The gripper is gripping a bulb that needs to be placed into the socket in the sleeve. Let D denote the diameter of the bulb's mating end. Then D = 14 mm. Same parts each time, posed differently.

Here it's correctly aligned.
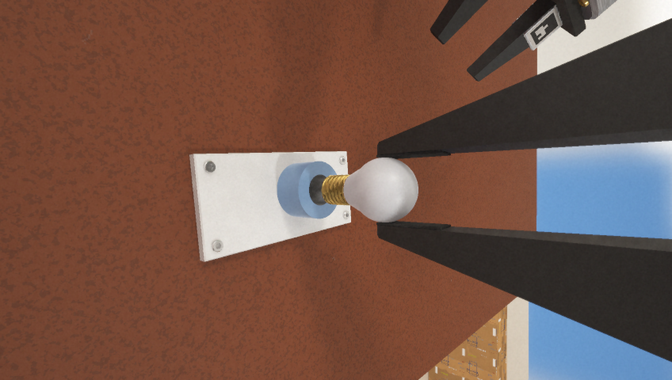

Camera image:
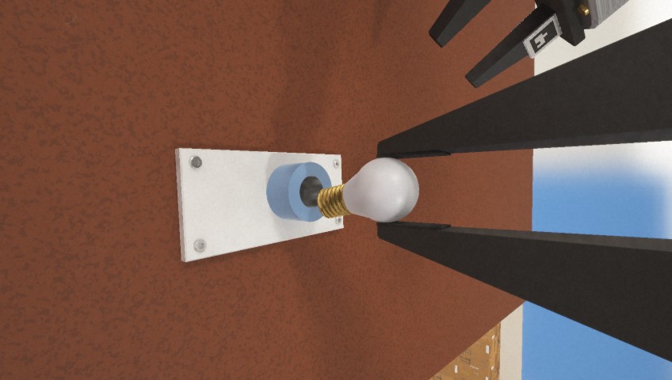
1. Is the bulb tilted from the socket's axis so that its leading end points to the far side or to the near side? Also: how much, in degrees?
9 deg to the near side
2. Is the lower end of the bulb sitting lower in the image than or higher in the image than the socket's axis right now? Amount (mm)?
5.4 mm lower
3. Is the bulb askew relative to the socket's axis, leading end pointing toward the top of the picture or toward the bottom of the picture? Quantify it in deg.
13 deg down
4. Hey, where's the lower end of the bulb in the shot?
(325, 203)
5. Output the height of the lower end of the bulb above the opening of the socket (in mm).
7.5

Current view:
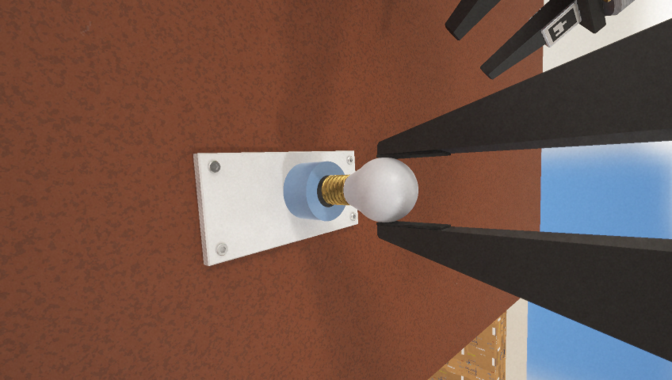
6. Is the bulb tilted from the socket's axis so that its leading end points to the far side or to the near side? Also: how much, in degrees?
0 deg
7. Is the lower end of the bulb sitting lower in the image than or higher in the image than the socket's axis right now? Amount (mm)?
0.6 mm higher
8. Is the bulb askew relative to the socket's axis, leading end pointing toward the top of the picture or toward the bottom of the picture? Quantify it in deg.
1 deg down
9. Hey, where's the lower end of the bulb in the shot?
(331, 189)
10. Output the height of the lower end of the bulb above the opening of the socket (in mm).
0.2

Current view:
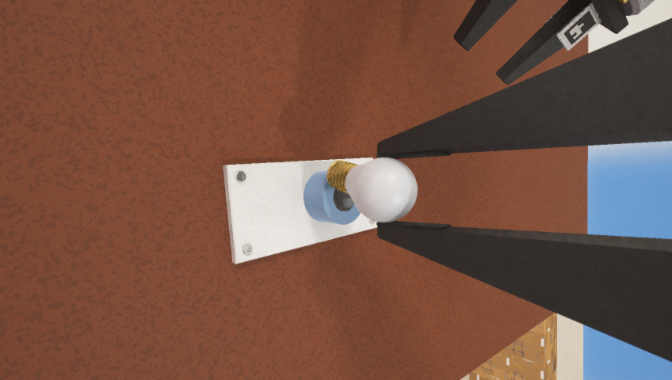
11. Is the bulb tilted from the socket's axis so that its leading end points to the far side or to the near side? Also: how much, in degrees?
1 deg to the far side
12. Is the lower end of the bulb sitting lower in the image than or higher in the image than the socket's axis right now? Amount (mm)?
11.3 mm higher
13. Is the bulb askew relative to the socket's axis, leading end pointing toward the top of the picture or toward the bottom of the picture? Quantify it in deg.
15 deg up
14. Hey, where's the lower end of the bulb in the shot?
(337, 173)
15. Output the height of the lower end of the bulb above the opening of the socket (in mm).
4.2

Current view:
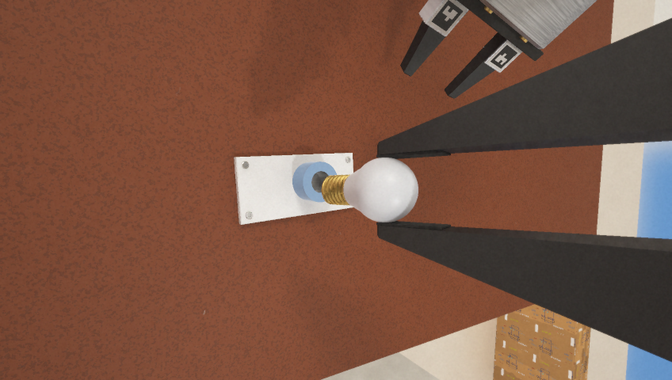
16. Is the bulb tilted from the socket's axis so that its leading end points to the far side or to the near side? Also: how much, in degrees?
13 deg to the near side
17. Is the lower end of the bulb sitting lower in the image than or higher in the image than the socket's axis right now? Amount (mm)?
4.0 mm lower
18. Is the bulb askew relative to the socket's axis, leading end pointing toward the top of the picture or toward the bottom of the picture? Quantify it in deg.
4 deg down
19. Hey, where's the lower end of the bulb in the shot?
(331, 189)
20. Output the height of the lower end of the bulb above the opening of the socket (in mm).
62.5
